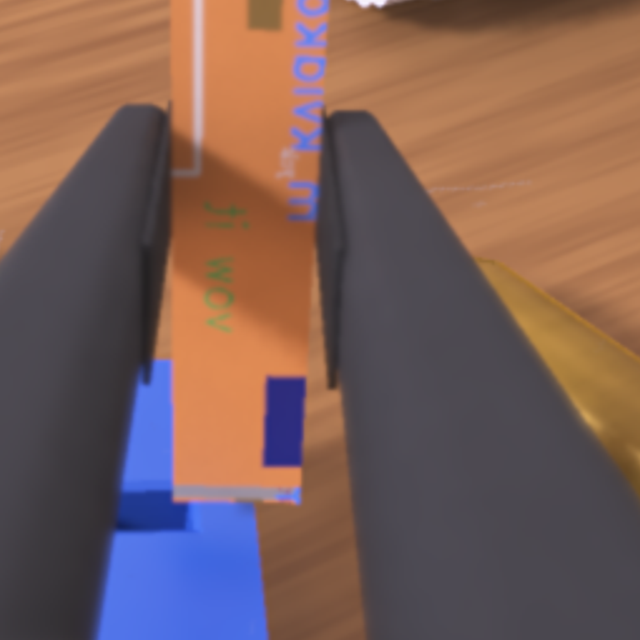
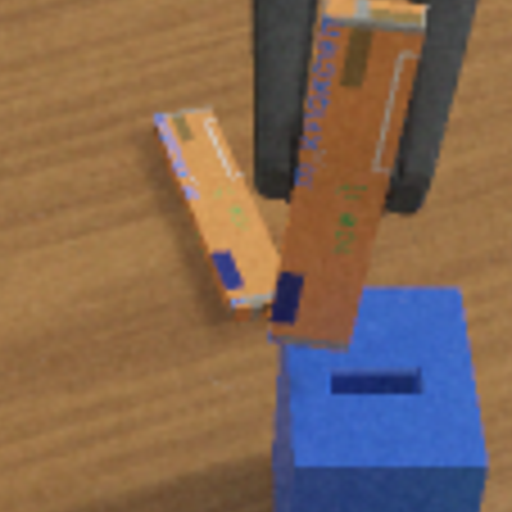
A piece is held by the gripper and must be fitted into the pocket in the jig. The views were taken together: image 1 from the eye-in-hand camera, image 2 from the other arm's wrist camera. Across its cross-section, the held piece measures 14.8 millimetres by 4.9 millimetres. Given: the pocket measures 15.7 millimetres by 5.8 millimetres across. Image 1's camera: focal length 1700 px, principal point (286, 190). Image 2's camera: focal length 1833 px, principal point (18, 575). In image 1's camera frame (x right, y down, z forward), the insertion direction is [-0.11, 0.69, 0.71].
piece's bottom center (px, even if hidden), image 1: (236, 489)
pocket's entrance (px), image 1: (127, 506)
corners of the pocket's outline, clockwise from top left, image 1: (62, 488), (190, 485), (193, 525), (62, 529)
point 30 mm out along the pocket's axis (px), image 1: (140, 353)
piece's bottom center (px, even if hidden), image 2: (307, 338)
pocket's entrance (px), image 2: (374, 379)
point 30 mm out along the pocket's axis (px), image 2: (390, 249)
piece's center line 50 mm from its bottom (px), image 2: (348, 142)
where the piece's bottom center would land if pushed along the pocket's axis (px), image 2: (305, 369)
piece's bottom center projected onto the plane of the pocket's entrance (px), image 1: (230, 524)
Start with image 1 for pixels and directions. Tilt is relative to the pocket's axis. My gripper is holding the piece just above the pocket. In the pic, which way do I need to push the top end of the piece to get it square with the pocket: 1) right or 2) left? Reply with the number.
1
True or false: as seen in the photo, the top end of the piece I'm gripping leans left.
True
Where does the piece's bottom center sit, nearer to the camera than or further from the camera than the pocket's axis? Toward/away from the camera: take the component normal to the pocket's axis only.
nearer
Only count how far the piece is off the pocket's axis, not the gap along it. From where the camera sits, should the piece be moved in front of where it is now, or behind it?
behind
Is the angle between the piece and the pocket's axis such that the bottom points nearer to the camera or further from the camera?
nearer
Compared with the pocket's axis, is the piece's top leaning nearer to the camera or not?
no
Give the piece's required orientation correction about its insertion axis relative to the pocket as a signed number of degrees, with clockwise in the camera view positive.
-6.2°
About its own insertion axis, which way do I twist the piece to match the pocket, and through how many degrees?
Counterclockwise, through 6.2 degrees.
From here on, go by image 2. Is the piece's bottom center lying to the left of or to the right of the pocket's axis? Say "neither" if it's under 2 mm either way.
left
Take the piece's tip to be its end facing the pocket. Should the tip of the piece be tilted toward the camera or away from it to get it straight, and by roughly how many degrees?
Toward the camera, 10.7°
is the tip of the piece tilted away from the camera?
yes
